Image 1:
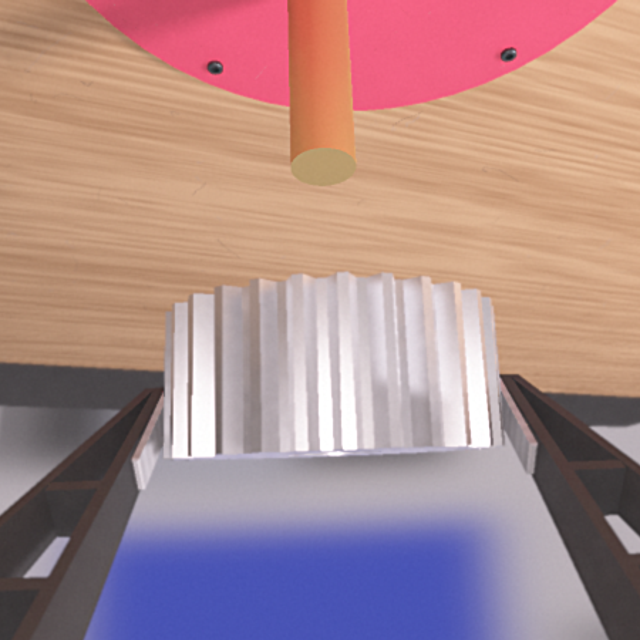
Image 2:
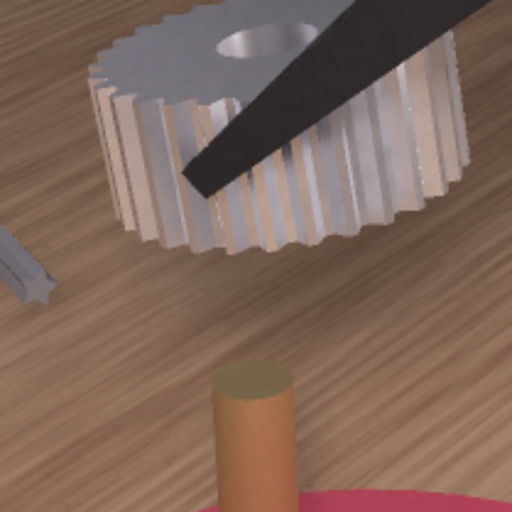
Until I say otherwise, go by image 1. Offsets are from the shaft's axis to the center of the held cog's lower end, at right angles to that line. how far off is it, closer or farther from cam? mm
closer, 8 mm

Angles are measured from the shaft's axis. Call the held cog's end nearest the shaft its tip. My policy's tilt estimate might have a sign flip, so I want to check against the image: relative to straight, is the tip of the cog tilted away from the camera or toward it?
The tip is tilted toward the camera.

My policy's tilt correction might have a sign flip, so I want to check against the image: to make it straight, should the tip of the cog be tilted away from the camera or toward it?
The tip should be tilted away from the camera.

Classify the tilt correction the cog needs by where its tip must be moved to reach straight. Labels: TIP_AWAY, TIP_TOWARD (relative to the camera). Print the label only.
TIP_AWAY
